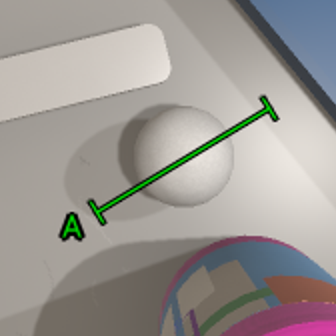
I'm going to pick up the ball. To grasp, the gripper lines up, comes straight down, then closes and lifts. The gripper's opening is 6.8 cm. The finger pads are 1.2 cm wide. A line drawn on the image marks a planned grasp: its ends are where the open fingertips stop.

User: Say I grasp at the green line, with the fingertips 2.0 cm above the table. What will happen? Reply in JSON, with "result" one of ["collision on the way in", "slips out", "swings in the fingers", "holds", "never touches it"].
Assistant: {"result": "holds"}
